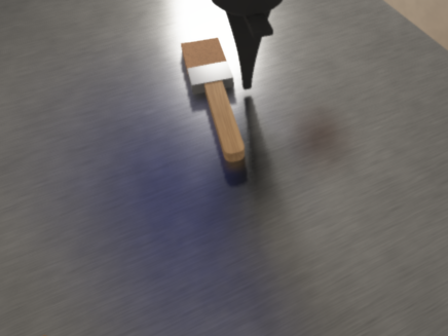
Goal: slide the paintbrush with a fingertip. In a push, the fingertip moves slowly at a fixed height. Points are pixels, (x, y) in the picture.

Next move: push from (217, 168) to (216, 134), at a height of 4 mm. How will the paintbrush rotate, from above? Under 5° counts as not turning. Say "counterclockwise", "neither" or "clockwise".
neither
